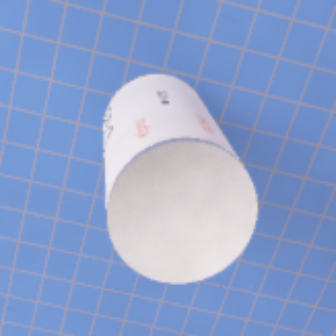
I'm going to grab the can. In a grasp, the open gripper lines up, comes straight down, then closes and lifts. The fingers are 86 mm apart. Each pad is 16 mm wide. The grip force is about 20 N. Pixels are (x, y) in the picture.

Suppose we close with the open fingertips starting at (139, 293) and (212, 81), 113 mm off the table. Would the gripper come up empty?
No.
